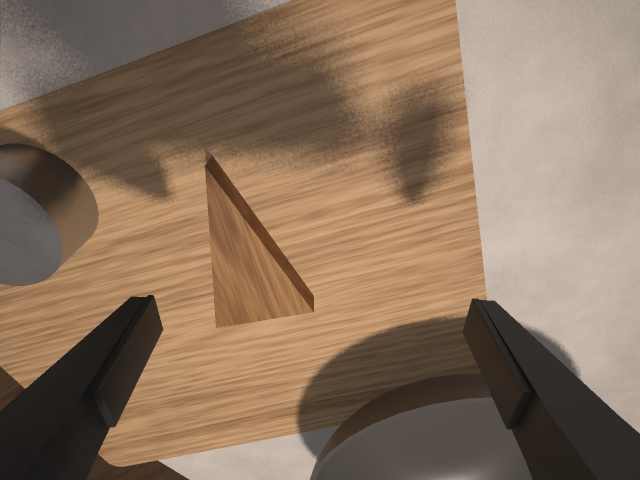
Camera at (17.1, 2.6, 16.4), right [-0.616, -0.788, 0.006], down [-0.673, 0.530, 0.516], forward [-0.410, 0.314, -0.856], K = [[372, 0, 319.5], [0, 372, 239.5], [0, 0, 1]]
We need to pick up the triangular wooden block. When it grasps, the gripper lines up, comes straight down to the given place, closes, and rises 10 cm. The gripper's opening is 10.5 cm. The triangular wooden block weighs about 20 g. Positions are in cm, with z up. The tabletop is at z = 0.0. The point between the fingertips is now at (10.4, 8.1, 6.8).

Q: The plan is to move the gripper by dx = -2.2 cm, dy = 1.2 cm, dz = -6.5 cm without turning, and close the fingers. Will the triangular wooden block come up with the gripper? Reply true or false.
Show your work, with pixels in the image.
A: Open fingertips: (222, 262) and (421, 264)
Their height above the table: 0.3 cm
Way in: a finger hits the triangular wooden block at (219, 285).
Answer: false
